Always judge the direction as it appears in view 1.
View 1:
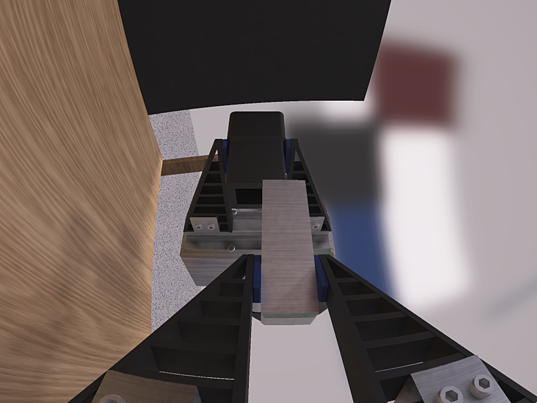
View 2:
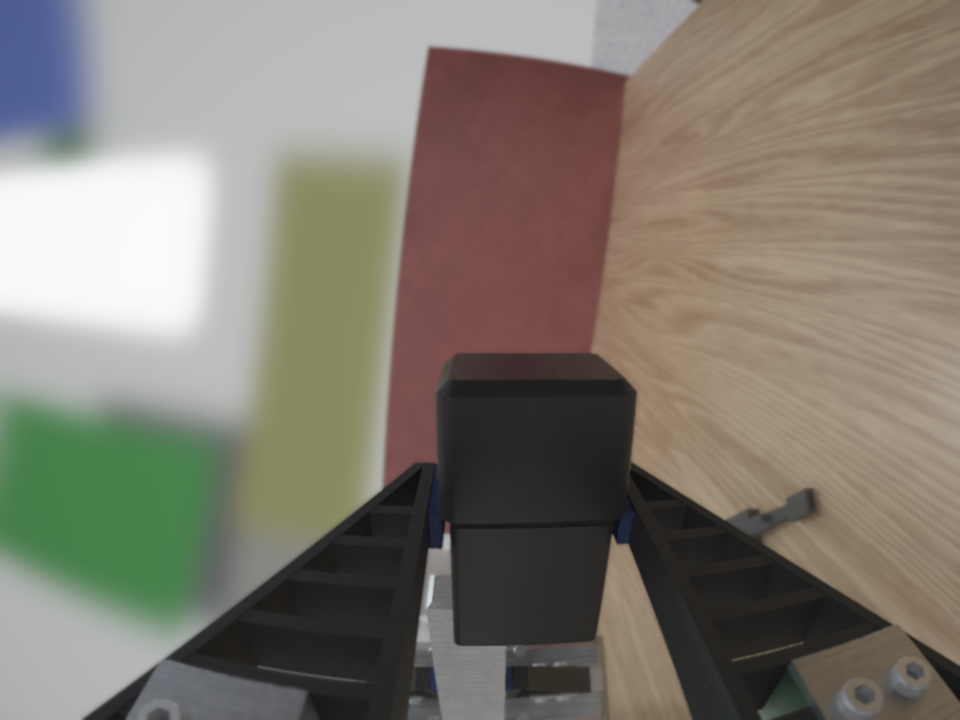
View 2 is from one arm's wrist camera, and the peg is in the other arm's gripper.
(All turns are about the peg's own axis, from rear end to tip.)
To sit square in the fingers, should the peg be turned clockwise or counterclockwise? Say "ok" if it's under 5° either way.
ok
